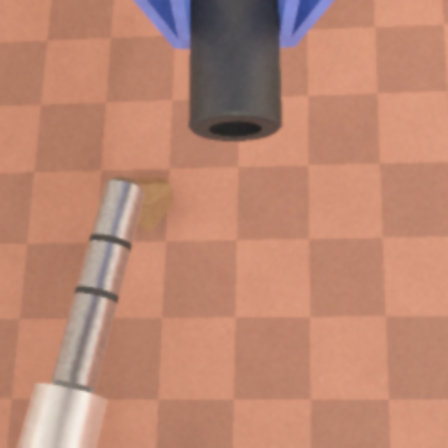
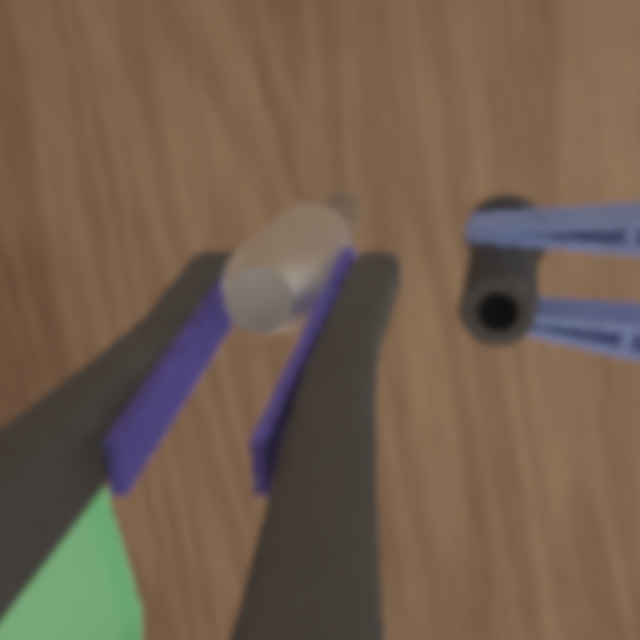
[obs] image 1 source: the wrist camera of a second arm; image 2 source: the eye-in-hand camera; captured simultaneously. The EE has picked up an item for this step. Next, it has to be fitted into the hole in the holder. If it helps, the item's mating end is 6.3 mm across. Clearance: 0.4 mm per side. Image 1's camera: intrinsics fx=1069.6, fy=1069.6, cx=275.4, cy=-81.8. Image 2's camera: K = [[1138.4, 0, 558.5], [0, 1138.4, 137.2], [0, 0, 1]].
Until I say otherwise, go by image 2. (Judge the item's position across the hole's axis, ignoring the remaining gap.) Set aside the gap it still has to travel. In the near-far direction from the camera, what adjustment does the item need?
Move it farther from the camera.

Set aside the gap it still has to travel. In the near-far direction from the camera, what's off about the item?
It's too near the camera.

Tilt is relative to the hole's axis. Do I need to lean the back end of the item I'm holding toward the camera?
No.

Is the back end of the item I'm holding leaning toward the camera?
Yes.
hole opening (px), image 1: (235, 128)
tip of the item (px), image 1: (126, 181)
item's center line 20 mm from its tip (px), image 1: (90, 317)
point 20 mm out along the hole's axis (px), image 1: (236, 286)
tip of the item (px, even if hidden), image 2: (342, 209)
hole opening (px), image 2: (497, 312)
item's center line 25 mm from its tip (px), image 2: (317, 237)
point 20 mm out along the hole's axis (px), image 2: (490, 373)
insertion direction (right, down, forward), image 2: [0.00, -0.28, 0.96]
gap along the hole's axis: 1 mm
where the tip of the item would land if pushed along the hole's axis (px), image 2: (343, 208)
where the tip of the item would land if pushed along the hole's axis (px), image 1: (126, 177)
